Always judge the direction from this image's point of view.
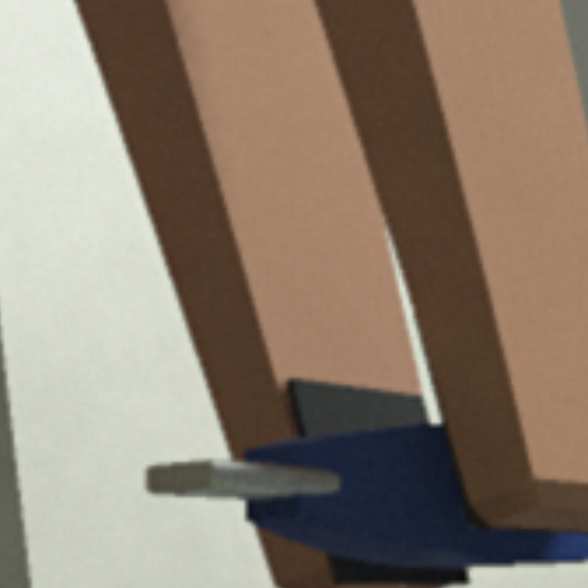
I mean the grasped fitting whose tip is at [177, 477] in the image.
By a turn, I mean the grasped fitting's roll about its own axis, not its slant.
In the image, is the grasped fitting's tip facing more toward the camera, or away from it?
toward

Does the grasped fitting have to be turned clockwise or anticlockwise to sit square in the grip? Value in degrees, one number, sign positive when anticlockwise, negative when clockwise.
16
